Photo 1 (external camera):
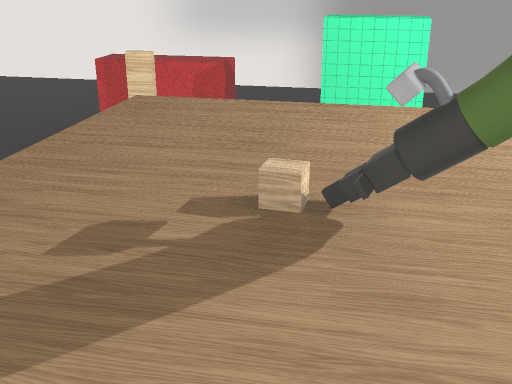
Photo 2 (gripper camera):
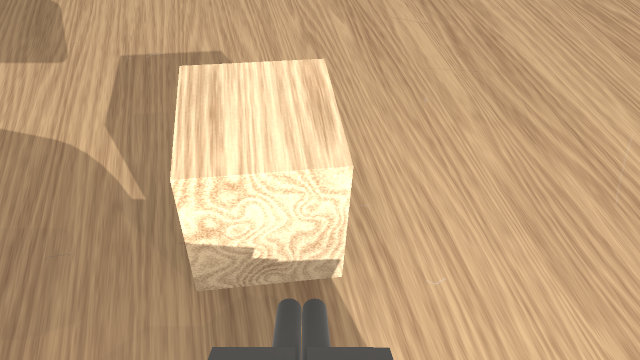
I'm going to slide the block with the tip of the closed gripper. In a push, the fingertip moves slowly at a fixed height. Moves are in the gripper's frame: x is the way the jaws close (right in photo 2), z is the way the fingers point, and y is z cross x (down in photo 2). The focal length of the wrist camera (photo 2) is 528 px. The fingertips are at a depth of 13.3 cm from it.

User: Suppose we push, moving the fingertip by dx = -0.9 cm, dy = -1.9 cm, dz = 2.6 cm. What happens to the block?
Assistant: It slides along with almost no turn.
